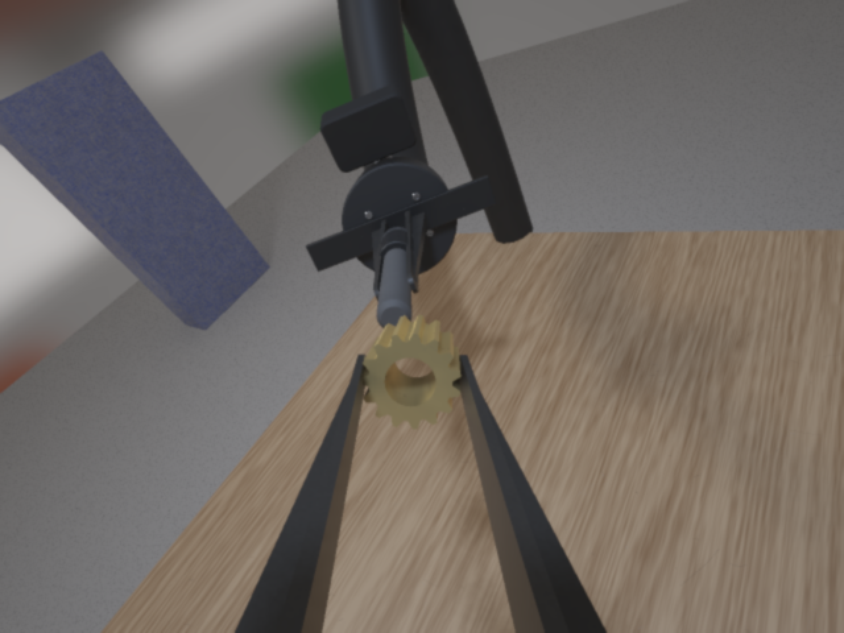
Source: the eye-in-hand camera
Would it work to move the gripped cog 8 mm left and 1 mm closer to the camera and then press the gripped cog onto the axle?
No. Tilt the gripped cog's back end 5° right and 12° farther from the camera, pivoting on its leading end. Then make that move, and guide it straight on.
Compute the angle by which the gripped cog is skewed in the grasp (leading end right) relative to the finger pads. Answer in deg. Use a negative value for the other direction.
5
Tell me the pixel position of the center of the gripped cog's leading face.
[416, 356]
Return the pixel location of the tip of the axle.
[393, 318]
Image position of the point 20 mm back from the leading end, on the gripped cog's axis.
[411, 378]
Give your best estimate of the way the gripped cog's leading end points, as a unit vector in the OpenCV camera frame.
[0.06, -0.22, 0.97]
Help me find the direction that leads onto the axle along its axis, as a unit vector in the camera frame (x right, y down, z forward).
[-0.03, -0.42, 0.91]
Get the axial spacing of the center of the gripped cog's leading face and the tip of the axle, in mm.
28 mm
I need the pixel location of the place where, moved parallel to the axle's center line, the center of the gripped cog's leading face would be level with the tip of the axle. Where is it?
[414, 319]
